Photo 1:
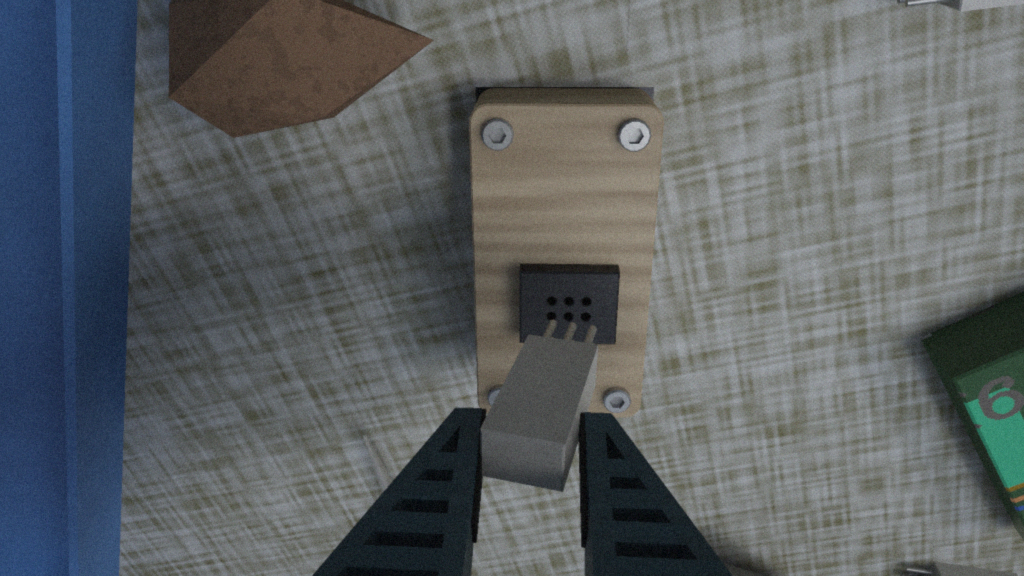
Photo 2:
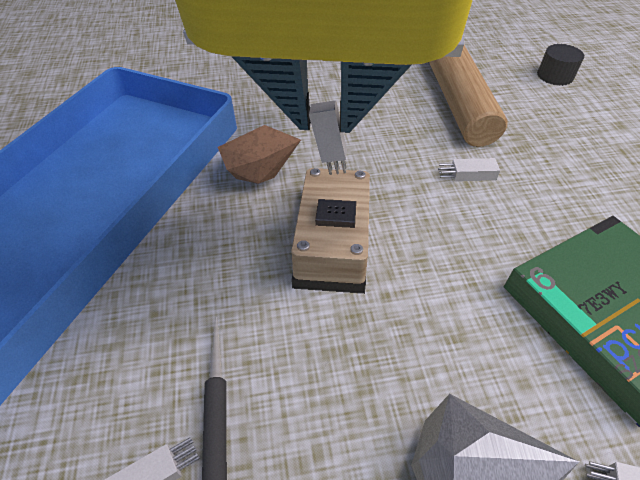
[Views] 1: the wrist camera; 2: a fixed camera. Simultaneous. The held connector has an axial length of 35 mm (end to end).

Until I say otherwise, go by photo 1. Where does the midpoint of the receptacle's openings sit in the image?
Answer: [568, 309]

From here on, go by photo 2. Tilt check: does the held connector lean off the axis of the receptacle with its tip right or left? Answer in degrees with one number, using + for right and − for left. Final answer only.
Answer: 13

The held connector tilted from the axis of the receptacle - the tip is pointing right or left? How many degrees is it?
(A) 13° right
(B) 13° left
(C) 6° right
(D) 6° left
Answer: A

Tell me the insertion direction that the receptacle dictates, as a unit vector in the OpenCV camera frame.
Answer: [0.00, 0.71, 0.71]

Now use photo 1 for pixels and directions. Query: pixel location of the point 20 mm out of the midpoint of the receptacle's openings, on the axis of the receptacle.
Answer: [571, 359]

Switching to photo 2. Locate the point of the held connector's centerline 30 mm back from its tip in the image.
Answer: [324, 117]

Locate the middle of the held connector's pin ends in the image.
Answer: [338, 171]

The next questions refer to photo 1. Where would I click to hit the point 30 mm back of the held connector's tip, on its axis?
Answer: [530, 438]

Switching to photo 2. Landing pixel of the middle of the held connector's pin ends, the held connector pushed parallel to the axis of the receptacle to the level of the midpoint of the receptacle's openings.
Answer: [336, 203]

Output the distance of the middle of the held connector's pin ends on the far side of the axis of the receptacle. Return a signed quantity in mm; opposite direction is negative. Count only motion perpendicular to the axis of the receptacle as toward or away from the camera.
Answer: 5.2

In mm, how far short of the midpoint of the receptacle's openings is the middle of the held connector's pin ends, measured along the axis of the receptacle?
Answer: 20.4 mm

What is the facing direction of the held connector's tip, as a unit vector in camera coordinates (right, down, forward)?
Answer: [0.22, 0.69, 0.69]

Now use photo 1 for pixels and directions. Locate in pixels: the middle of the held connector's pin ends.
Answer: [572, 334]

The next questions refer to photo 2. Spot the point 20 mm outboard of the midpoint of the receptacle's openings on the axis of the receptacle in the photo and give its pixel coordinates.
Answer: [337, 178]

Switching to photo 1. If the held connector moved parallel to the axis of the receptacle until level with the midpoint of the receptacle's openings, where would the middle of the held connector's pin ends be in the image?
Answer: [569, 286]

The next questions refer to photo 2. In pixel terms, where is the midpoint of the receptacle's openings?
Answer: [336, 209]

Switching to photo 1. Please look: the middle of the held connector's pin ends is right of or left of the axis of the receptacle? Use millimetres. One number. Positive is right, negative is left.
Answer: 0.4

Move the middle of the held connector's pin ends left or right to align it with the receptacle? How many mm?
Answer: Left, 0.4 mm

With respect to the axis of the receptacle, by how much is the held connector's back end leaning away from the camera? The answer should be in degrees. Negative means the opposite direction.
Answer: 0

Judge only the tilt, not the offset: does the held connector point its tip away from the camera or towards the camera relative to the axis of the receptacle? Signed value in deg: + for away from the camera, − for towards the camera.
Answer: 0
